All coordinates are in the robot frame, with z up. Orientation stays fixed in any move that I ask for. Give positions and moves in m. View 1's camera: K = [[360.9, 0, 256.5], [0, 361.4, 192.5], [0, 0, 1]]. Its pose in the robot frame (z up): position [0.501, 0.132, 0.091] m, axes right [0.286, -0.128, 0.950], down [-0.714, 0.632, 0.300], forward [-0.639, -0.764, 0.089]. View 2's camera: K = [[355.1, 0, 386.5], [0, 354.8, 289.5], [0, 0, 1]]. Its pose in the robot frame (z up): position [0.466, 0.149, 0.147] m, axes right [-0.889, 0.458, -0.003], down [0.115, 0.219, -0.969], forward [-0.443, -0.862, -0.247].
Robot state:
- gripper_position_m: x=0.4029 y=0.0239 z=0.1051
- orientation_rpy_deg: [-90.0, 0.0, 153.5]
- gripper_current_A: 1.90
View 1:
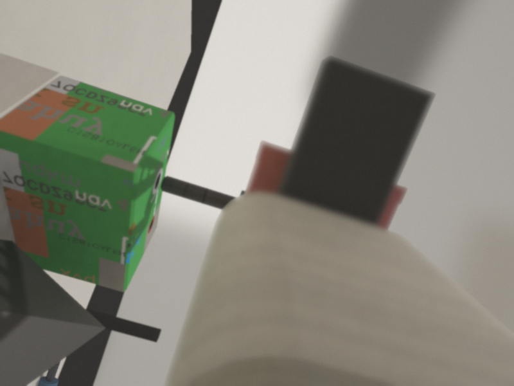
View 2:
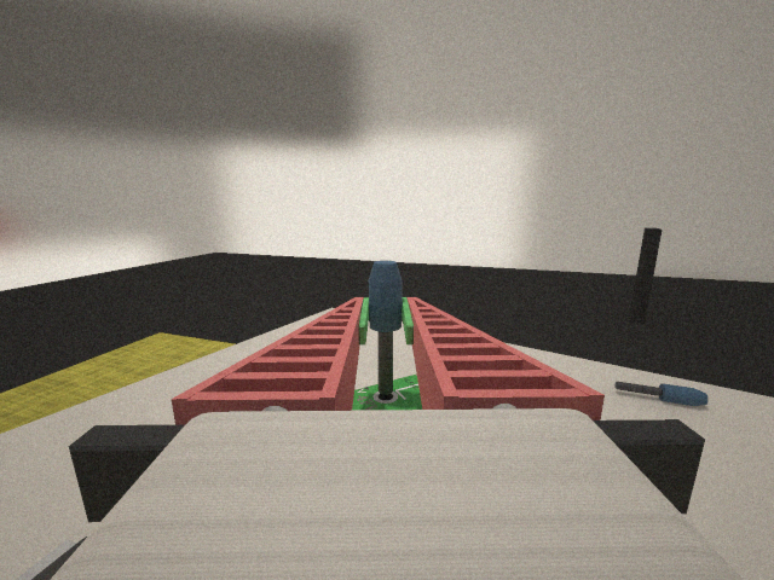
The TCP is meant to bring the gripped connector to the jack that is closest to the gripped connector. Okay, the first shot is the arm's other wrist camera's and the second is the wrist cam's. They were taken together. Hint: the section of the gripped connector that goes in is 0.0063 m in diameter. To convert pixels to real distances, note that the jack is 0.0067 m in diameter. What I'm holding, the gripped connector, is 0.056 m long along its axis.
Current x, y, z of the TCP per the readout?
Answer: x=0.4029 y=0.0239 z=0.1051
